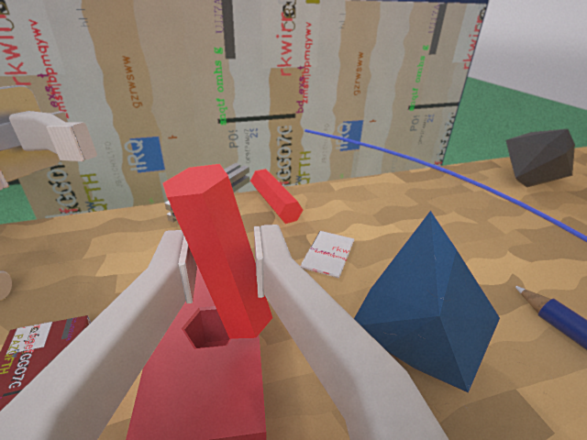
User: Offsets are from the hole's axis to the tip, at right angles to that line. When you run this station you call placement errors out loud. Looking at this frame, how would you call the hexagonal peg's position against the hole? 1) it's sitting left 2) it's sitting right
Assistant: 2
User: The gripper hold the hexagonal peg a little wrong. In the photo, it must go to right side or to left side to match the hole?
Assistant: Left side
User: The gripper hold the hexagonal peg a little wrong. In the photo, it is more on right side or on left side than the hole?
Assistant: Right side
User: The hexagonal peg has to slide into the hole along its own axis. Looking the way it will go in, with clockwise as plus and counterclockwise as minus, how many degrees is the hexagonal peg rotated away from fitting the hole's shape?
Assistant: +14°
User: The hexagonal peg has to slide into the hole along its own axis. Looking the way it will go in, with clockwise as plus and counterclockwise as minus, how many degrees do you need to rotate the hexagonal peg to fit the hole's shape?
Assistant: -14°
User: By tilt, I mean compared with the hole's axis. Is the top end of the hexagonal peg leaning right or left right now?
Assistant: Left
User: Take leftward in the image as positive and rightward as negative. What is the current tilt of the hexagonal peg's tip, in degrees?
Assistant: -11°
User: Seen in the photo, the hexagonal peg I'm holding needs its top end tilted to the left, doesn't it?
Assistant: No
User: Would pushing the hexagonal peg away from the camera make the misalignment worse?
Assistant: No
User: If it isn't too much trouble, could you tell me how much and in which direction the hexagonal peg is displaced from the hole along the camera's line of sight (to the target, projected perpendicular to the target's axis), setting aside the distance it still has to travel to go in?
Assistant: 13 mm toward the camera
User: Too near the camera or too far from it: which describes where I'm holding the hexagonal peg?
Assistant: Too near the camera.
